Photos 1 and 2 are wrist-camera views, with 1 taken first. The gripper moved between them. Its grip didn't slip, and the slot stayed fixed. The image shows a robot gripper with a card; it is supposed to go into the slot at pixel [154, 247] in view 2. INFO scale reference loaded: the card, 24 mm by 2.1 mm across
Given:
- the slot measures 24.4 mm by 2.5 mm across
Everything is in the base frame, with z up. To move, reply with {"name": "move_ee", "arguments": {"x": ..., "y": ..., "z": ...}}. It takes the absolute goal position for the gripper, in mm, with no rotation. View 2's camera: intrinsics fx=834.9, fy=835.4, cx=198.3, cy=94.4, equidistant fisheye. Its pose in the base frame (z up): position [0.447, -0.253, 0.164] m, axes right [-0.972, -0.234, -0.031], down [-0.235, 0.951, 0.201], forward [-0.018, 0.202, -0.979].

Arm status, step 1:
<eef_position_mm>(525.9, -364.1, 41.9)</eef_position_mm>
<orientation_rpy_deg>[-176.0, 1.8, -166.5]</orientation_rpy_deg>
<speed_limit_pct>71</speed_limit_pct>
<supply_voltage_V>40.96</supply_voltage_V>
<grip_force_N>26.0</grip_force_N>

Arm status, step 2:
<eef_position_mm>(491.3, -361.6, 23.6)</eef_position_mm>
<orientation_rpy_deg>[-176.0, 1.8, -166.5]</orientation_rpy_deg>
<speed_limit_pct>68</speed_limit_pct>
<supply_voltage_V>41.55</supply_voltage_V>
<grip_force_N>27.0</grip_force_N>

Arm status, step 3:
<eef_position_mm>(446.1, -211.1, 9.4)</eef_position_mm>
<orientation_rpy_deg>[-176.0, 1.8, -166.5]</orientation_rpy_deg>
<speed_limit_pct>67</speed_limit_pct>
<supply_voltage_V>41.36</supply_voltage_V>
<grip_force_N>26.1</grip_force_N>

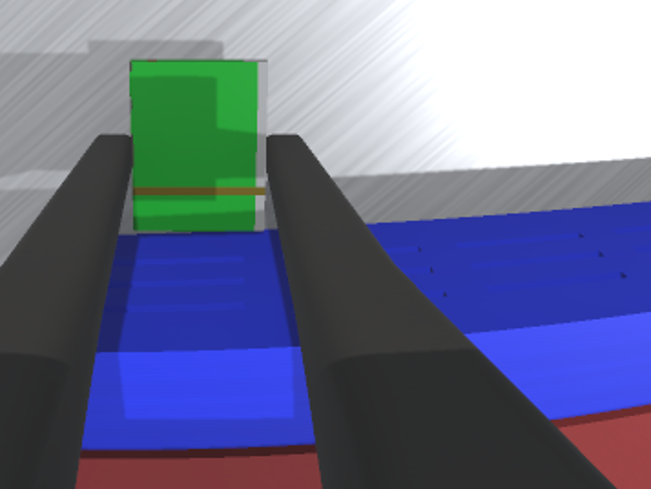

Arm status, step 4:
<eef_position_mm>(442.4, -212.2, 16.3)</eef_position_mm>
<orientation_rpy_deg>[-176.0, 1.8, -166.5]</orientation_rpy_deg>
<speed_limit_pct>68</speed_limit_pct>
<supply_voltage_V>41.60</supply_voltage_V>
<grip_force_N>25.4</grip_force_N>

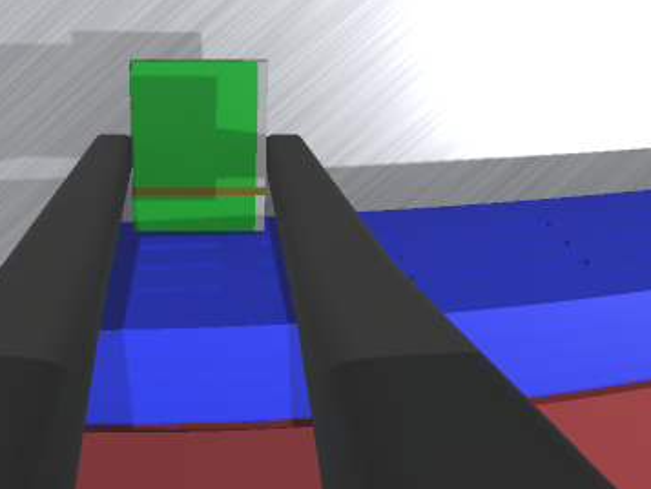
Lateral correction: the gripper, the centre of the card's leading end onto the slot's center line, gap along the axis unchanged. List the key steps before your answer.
Now at (442.4, -212.2, 16.3)
Move by (7.8, 2.3, 3.8)
x: 442.4 + 7.8 = 450.2
y: -212.2 + 2.3 = -209.9
z: 16.3 + 3.8 = 20.1
So: {"name": "move_ee", "arguments": {"x": 450.2, "y": -209.9, "z": 20.1}}
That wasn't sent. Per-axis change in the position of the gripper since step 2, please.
(-48.9, 149.4, -7.3)
